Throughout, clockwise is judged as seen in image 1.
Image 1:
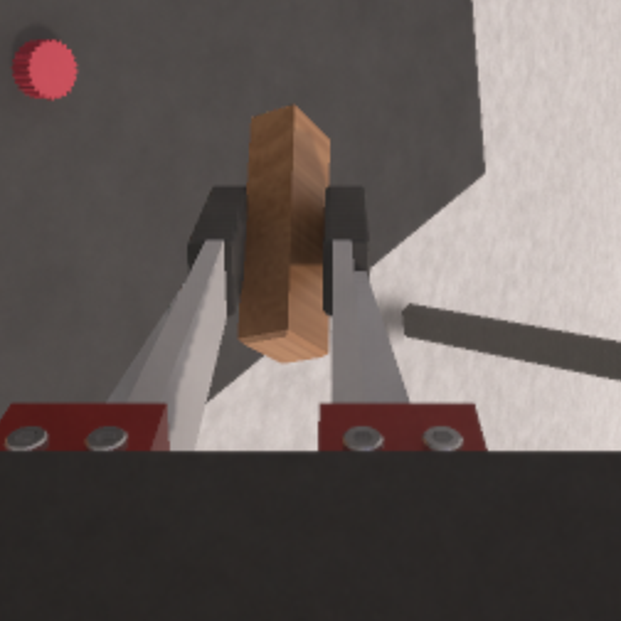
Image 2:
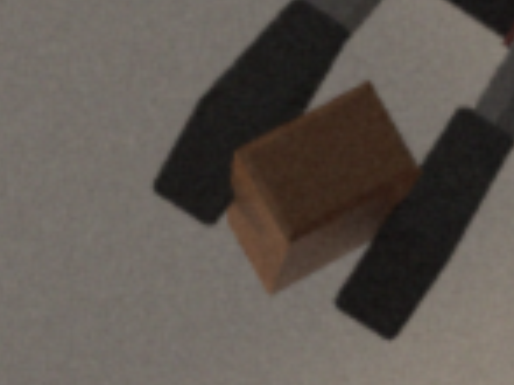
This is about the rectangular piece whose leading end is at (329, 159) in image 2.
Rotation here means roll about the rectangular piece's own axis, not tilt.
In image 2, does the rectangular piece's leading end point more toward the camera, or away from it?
toward
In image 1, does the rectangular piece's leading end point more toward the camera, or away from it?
away
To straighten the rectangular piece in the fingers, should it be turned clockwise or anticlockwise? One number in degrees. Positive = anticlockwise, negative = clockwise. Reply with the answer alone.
-28
